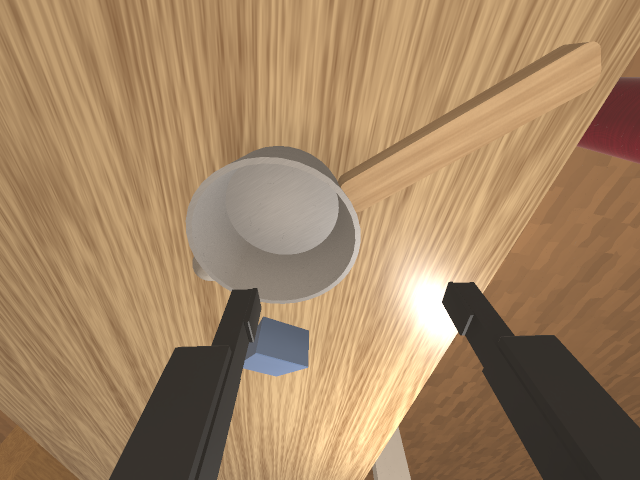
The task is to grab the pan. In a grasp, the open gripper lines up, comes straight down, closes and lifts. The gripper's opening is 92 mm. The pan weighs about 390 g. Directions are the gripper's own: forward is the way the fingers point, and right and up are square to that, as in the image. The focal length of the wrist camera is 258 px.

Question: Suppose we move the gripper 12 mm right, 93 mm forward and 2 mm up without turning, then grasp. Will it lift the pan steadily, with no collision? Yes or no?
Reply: Yes
